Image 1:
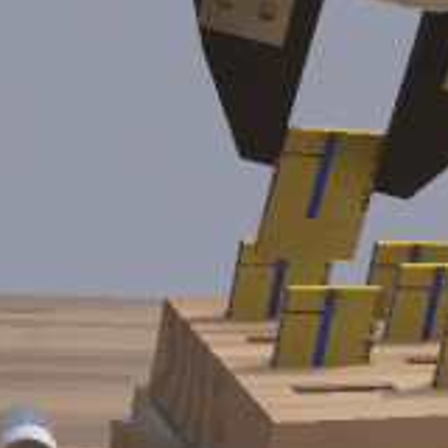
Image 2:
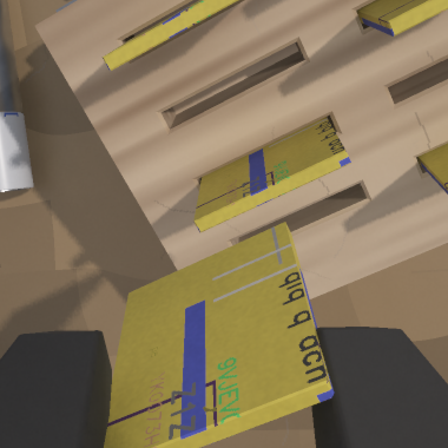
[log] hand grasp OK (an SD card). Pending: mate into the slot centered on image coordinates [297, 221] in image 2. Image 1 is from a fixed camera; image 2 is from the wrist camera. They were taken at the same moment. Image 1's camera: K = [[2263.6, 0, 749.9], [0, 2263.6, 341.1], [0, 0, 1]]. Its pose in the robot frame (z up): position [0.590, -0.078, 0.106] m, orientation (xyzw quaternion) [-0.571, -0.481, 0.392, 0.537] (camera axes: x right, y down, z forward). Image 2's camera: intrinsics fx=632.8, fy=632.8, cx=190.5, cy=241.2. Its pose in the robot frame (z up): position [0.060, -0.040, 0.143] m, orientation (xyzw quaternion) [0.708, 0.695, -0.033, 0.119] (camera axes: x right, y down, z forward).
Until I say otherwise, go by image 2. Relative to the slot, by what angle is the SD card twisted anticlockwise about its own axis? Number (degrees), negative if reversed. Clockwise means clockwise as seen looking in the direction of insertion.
0
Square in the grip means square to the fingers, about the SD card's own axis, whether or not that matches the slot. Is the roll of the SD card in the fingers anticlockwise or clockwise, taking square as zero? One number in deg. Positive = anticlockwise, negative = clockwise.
26
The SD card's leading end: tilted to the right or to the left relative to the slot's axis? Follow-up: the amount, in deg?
3° left
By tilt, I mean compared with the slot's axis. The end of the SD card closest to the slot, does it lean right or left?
It leans left.
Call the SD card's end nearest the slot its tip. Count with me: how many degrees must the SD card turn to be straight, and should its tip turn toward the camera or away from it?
5 degrees, away from the camera.
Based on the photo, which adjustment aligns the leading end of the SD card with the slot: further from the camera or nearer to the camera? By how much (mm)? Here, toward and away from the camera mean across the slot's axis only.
6 mm further
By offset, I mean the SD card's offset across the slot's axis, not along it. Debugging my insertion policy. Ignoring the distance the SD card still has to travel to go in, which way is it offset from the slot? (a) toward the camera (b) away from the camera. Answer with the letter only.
a
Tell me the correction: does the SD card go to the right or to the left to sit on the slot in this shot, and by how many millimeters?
To the right, 14 millimeters
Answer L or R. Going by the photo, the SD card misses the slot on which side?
L
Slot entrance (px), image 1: [344, 387]
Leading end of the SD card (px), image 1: [303, 257]
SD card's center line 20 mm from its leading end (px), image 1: [324, 178]
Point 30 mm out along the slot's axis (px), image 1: [369, 267]
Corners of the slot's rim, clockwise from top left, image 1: [291, 386], [390, 383], [396, 389], [297, 392]
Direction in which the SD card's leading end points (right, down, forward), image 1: [-0.31, 0.86, 0.41]
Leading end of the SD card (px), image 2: [207, 263]
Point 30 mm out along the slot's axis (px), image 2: [315, 302]
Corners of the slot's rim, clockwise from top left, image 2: [230, 242], [360, 183], [367, 199], [238, 257]
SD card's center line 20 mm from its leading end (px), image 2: [209, 354]
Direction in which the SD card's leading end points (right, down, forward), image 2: [0.01, -0.47, 0.88]
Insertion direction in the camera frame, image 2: [0.07, -0.39, 0.92]
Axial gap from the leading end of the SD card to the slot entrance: 28 mm
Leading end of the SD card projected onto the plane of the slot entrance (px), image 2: [215, 197]
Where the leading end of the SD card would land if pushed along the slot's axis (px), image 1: [281, 368]
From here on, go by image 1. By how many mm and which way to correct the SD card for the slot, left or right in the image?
15 mm right
